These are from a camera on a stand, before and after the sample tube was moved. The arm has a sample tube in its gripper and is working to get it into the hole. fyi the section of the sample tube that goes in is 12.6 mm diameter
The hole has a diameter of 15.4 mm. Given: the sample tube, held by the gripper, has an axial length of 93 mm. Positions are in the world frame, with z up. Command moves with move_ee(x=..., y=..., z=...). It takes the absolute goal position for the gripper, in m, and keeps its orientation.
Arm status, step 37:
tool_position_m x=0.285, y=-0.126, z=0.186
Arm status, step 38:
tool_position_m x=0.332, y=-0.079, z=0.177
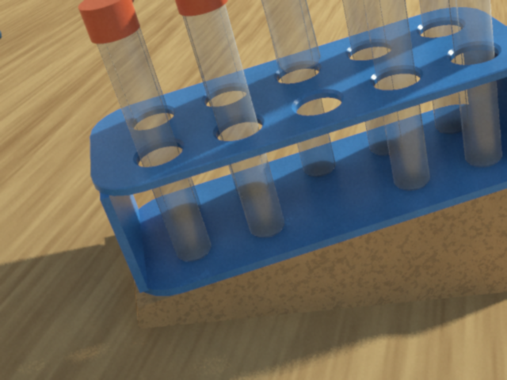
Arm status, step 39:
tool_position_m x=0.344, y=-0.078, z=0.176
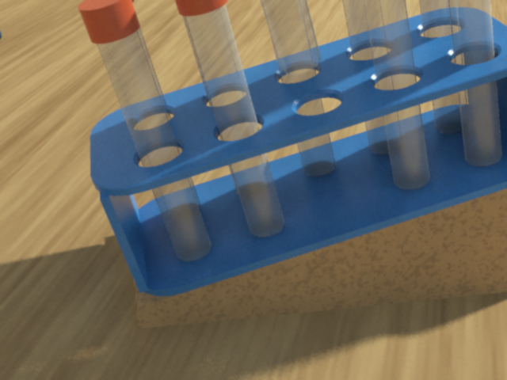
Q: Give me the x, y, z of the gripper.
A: x=0.344, y=-0.078, z=0.176
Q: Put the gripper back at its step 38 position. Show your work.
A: Now at x=0.344, y=-0.078, z=0.176
Move by x=-0.012, y=-0.001, z=0.001
x: 0.344 - 0.012 = 0.332
y: -0.078 - 0.001 = -0.079
z: 0.176 + 0.001 = 0.177
Answer: move_ee(x=0.332, y=-0.079, z=0.177)
